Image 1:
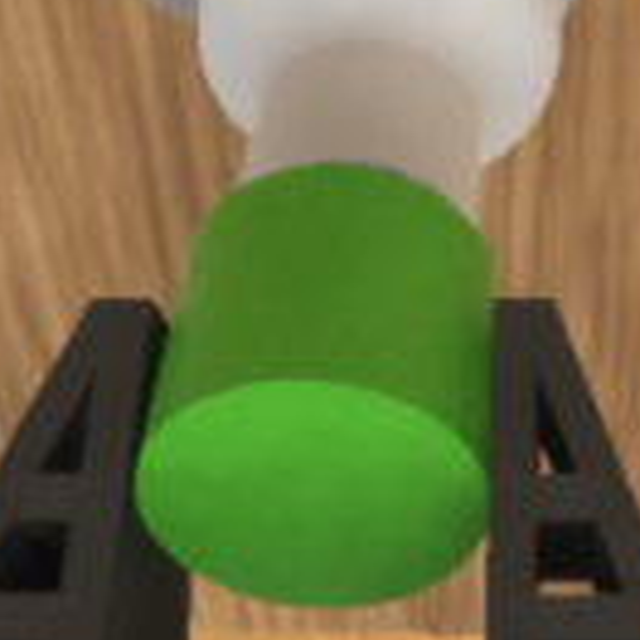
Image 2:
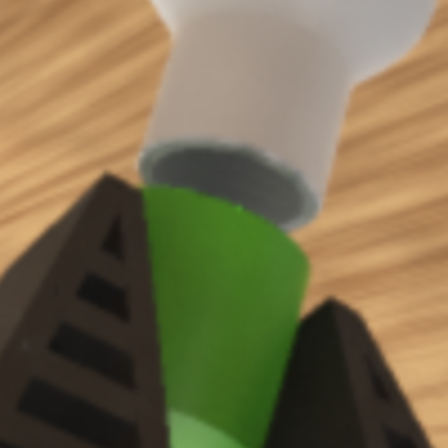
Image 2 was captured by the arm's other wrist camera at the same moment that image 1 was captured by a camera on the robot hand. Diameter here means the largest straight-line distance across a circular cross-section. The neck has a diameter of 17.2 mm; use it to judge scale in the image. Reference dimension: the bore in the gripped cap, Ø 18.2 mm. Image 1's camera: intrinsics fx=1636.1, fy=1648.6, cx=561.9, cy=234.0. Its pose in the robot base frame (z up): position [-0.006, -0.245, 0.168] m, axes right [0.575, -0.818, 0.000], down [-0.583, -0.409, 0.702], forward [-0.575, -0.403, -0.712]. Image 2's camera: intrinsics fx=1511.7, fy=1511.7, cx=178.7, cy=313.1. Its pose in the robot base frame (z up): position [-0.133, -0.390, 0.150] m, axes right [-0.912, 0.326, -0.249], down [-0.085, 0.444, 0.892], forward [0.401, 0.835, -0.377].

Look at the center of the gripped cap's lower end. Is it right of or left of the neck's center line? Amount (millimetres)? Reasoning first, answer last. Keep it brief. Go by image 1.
Leading end at (344, 281), neck at (353, 254)
Gap along the axis ≈ 4.8 mm
Pushed straight on, it lands at (350, 231)
Its miss has a component of 4.9 px left
Scale that way ≈ 14.39 px/mm
Offset = 4.9 / 14.39 = 0.3 mm
=> 0.3 mm left
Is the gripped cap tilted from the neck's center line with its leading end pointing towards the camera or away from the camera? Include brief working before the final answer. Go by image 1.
If it were straight, the gripped cap would be seen about 47° from end-on
It's seen about 44° from end-on
Its tail end leans 47 - 44 = 3° towards the camera, so its leading end points away from the camera
=> away
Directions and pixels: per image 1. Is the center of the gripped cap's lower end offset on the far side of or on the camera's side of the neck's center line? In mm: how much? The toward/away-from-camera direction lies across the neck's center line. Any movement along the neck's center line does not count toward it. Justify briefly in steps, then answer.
Image 1: leading end at (344, 281), neck at (353, 254)
Image 2: leading end at (200, 241), neck at (227, 189)
Let g be the gap along the axis, d the offset away from image 1's camera, and s the offset to the right in image 1
s ≈ -0.3 mm
In image 1 it looks 1.9 mm out along the axis: 0.72 g + 0.7 d = 1.9
In image 2 it looks 5.1 mm out along the axis: 0.89 g - 0.35 d - 0.29 s = 5.1
Solving: g = 4.8 mm, d = -2.2 mm
=> 2.2 mm to the camera's side
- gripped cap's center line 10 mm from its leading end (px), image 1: (329, 391)
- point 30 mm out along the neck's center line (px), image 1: (305, 628)
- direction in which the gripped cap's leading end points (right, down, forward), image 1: [-0.01, -0.66, 0.75]
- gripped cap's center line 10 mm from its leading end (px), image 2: (168, 341)
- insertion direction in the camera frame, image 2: [0.25, -0.89, 0.38]
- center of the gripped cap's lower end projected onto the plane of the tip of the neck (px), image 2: (213, 195)
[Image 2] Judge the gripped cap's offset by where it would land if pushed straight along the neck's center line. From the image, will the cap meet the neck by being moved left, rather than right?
No
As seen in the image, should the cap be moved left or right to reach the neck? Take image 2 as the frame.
Right
